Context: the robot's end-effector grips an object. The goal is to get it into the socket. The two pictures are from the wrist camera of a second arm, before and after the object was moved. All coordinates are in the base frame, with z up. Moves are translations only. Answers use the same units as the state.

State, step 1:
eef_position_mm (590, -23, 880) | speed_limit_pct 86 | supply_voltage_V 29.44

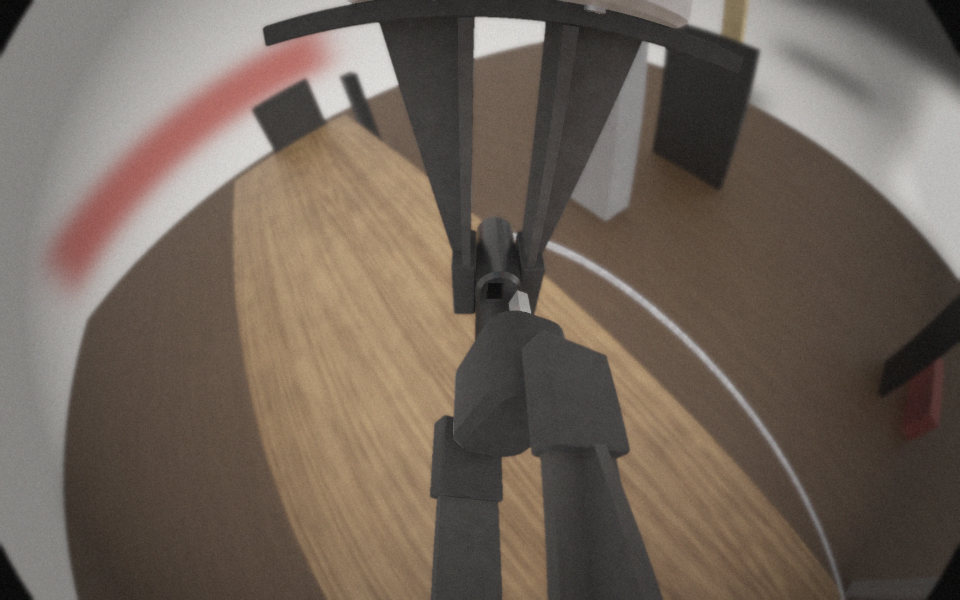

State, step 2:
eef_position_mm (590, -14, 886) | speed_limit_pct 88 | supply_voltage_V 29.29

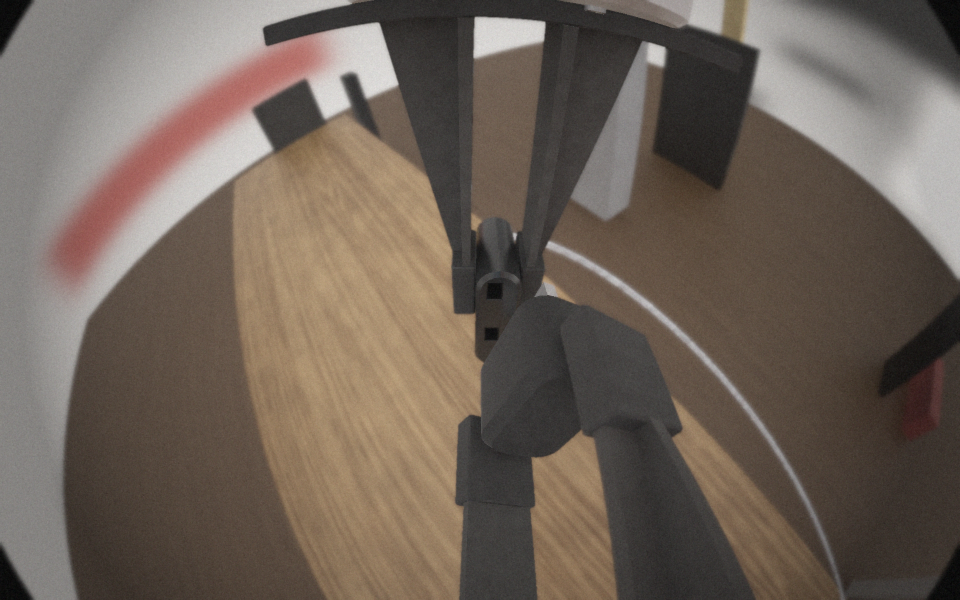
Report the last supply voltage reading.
29.29 V
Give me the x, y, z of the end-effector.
(590, -14, 886)
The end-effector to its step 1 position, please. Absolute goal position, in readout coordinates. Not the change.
(590, -23, 880)
